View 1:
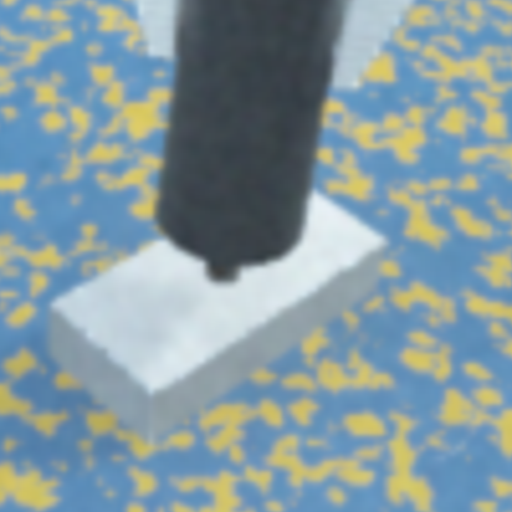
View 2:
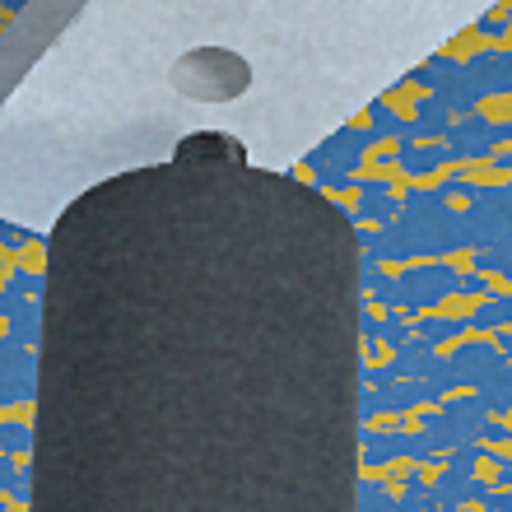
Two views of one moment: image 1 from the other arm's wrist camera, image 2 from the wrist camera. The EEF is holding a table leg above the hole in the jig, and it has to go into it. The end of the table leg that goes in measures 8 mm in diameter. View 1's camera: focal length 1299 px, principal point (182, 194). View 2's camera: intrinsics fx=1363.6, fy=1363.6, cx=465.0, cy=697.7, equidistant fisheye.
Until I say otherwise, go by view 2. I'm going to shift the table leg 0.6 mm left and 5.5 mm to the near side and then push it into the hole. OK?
Yes. It's already straight, so go ahead.
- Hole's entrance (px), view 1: (222, 271)
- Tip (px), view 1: (221, 267)
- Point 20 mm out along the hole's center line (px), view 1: (232, 200)
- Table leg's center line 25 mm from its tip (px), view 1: (236, 175)
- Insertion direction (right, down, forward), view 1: [-0.09, 0.77, 0.64]
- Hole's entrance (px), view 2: (210, 75)
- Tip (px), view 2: (210, 152)
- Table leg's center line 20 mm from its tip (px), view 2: (201, 306)
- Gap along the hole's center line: 6.1 mm
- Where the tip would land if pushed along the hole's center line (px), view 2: (213, 110)
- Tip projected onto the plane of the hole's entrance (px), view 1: (218, 288)

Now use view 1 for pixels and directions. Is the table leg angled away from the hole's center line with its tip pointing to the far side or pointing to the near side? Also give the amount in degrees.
0°

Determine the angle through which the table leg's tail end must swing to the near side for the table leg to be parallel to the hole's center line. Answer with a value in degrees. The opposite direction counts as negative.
0
